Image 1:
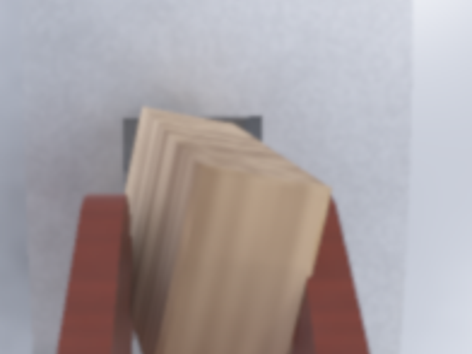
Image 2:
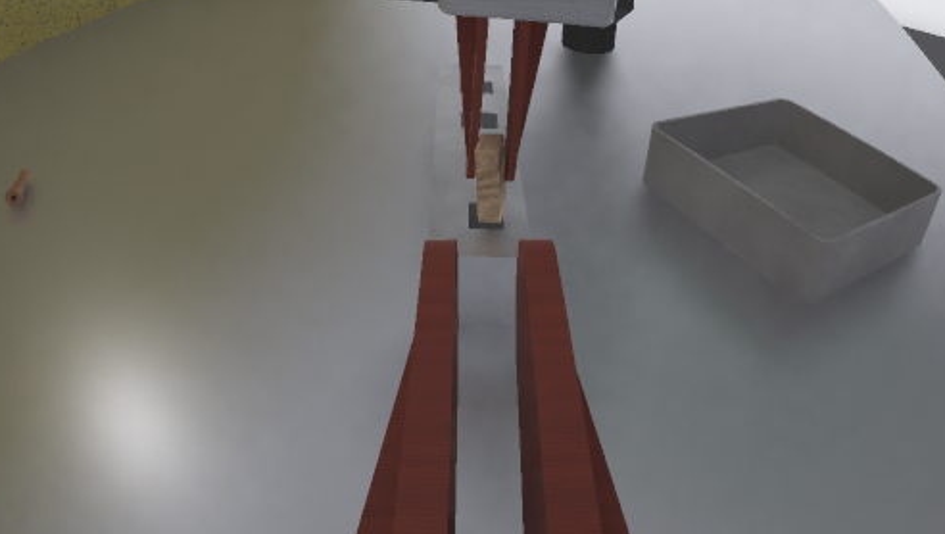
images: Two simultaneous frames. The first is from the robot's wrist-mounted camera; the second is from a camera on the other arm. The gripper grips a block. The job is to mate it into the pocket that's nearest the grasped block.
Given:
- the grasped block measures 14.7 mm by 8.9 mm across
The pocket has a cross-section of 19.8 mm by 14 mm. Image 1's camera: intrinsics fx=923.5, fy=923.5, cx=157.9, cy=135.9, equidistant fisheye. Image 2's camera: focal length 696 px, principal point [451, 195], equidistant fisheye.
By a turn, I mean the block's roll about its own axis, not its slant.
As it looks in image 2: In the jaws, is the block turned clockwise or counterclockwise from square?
Clockwise
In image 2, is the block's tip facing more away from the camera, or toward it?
Away
